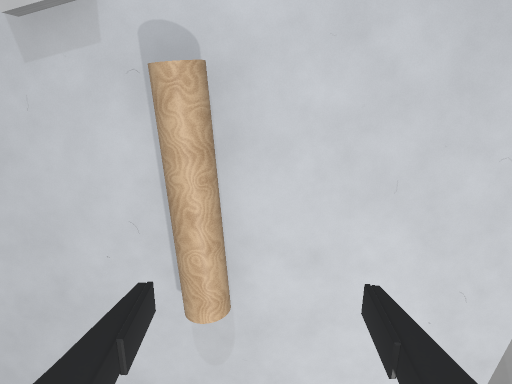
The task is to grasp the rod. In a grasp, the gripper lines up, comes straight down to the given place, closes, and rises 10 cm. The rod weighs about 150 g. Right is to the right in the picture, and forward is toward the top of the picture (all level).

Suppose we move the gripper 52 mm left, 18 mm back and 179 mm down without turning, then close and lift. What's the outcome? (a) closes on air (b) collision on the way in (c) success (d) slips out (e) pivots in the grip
c
